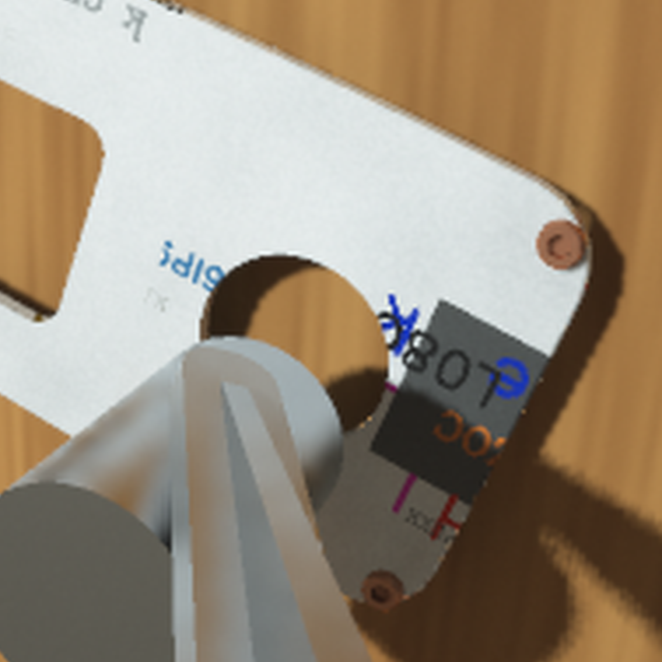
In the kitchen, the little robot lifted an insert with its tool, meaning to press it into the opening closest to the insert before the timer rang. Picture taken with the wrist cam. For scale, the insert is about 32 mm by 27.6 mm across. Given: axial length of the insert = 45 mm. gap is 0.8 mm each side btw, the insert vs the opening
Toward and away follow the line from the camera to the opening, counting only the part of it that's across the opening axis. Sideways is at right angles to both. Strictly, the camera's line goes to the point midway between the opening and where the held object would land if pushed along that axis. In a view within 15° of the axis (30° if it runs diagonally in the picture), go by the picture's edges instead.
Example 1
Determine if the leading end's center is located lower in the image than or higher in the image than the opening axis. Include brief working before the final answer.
Leading end at (243, 436), opening at (291, 352)
Gap along the axis ≈ 19.0 mm
Pushed straight in, it lands at (298, 381)
Its miss has a component of 25.3 px down in the image
Scale that way ≈ 7.01 px/mm
Offset = 25.3 / 7.01 = 3.6 mm
Answer: lower
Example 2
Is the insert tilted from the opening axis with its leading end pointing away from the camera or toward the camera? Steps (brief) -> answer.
Leading end at (243, 436)
30 mm back along its center line: (142, 538)
If it were straight, that would be at (135, 544)
The difference has a component of 9.0 px toward the camera
At about 6.61 px/mm, that's 9.0 / 6.61 = 1.4 mm
Its back end leans asin(1.4 / 30) = 3° that way, so its leading end points away from the camera
Answer: away
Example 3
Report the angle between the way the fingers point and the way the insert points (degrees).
30°
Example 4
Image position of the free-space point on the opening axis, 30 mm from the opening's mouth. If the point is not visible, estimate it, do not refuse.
(199, 439)
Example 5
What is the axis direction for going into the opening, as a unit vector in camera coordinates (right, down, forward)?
[0.47, -0.34, 0.81]
